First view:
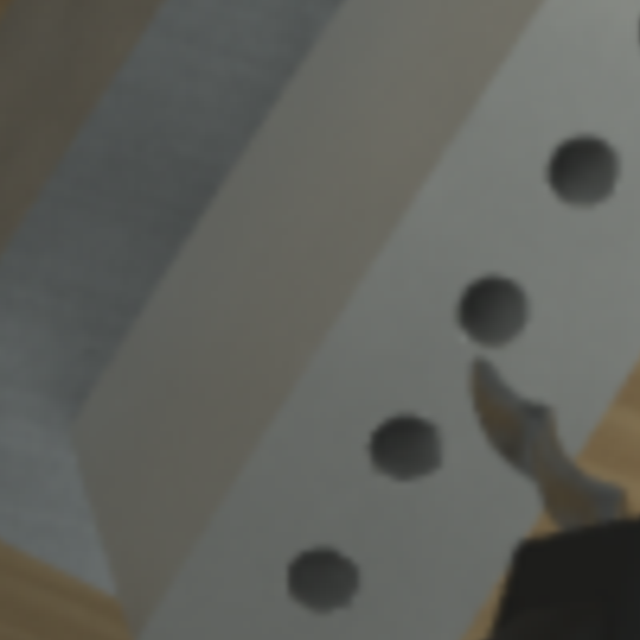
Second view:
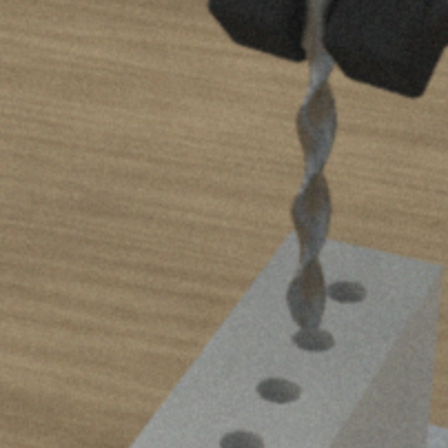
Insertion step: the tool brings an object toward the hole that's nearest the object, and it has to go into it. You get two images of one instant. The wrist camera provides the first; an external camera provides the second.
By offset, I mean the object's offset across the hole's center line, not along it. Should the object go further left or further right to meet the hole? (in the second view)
left
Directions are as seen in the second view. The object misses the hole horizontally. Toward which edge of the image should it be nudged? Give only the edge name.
left
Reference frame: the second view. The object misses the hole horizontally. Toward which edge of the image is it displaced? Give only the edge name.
right
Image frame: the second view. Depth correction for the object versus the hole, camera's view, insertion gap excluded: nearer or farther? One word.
nearer
